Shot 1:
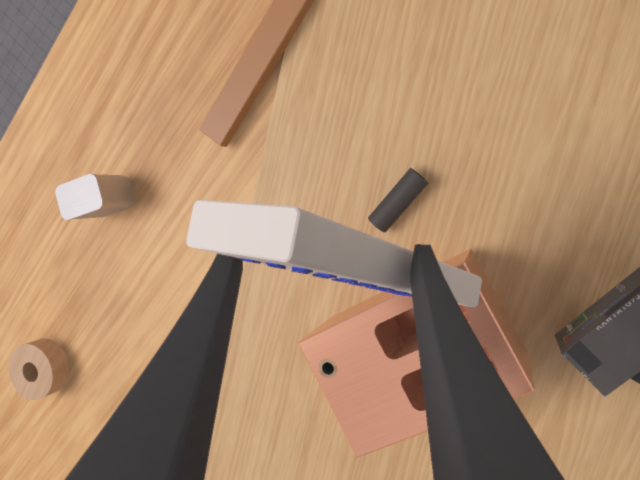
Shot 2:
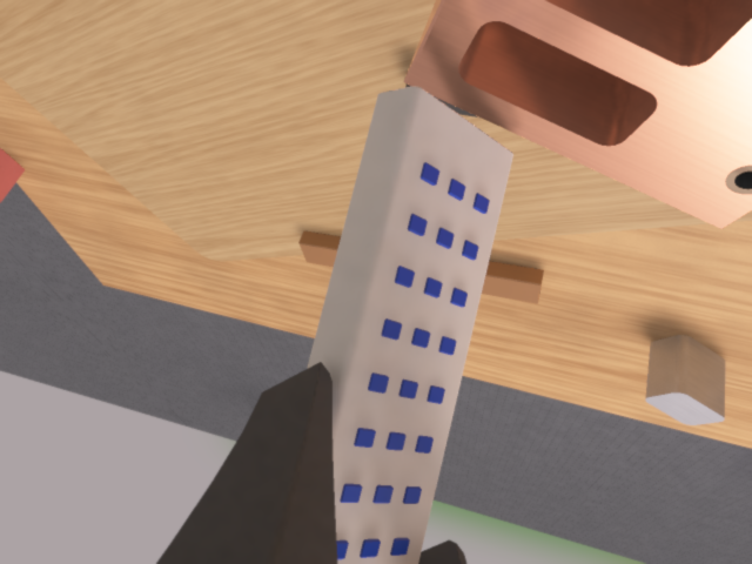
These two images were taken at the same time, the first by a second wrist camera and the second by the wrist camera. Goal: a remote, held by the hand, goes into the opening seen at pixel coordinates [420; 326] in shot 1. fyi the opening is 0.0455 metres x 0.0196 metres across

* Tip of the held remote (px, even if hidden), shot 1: [437, 285]
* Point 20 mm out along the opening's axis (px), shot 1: [414, 337]
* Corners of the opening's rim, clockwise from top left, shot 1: [370, 327], [453, 288], [473, 325], [389, 362]
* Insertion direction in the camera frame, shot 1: [0.33, -0.09, 0.94]
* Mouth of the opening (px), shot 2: [555, 87]
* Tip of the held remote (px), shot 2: [449, 124]
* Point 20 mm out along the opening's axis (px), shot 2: [541, 148]
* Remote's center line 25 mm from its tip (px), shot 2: [426, 221]
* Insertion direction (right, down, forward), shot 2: [0.29, -0.83, 0.48]
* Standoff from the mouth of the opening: 10 mm
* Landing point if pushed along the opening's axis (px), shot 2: [458, 98]
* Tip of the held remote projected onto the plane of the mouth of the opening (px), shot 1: [440, 282]
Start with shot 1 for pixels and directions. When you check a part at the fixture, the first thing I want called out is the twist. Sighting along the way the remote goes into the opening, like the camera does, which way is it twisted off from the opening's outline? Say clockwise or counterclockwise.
clockwise
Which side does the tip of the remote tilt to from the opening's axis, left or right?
Right
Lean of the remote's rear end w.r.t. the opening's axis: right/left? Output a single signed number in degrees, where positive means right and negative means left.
-17.6
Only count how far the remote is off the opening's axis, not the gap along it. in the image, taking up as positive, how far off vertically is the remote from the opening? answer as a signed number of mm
+22 mm
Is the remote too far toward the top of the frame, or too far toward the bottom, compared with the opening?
Too far toward the top
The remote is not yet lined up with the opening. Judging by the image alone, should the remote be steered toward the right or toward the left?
Toward the left
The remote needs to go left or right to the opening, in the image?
Left
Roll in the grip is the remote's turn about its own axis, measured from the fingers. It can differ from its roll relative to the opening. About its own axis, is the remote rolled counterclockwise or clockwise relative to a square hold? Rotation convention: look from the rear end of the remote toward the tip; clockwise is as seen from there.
Clockwise
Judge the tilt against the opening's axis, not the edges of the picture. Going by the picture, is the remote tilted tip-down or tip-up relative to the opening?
tip-down
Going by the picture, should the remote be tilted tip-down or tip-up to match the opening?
tip-up
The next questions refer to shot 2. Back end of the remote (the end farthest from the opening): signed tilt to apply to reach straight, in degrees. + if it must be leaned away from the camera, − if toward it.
-23.3°
